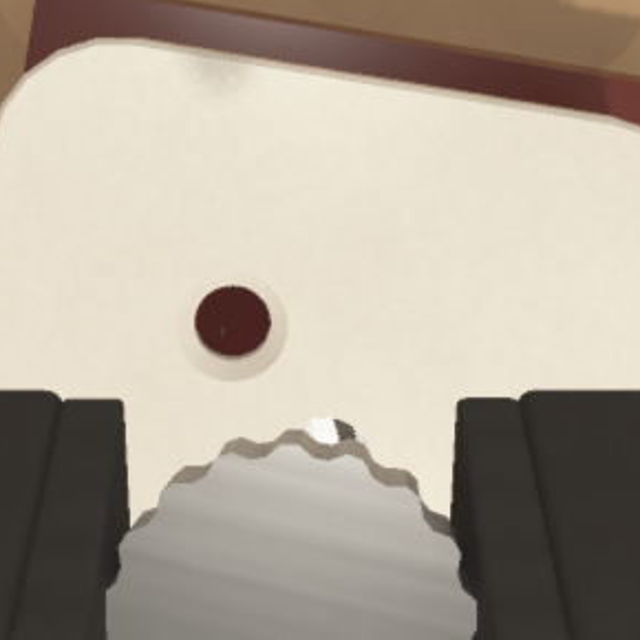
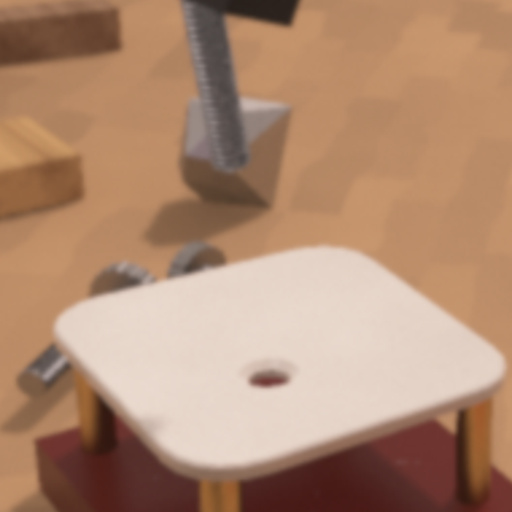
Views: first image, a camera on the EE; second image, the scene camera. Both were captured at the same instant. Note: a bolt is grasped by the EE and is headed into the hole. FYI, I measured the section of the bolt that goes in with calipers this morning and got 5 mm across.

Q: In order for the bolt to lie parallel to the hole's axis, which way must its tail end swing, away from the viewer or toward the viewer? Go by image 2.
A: away

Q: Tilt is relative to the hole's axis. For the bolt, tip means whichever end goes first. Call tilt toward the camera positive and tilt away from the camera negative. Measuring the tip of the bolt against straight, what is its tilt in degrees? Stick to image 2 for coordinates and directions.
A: -9°

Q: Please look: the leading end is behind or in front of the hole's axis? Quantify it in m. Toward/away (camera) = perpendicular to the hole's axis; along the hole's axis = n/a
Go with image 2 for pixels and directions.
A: 0.0046 m behind

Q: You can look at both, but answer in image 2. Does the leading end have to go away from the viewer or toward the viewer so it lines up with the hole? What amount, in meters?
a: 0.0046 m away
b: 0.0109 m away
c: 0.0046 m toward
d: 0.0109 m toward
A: c

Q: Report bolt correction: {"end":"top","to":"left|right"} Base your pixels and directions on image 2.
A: {"end":"top","to":"right"}
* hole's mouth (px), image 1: (232, 327)
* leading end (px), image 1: (325, 463)
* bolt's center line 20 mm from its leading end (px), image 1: (307, 548)
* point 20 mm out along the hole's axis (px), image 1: (220, 419)
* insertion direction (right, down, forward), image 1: [-0.02, -0.08, 1.00]
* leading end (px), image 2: (232, 163)
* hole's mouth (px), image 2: (269, 372)
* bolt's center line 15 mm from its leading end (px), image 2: (212, 58)
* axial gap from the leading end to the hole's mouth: 0.0283 m
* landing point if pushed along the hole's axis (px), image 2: (240, 357)
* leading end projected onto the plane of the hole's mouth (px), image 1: (315, 321)

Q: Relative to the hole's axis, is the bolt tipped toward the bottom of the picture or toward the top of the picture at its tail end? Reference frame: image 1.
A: up

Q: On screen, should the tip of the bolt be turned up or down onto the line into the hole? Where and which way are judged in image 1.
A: up
